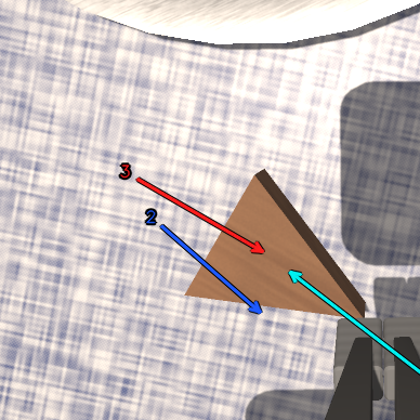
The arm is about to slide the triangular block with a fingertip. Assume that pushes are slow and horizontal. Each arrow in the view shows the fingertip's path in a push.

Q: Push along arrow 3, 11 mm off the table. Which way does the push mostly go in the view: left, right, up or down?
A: right

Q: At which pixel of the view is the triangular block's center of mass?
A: (272, 256)

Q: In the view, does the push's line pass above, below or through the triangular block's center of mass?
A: Through it

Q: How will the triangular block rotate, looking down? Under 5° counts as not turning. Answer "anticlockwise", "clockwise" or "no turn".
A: no turn
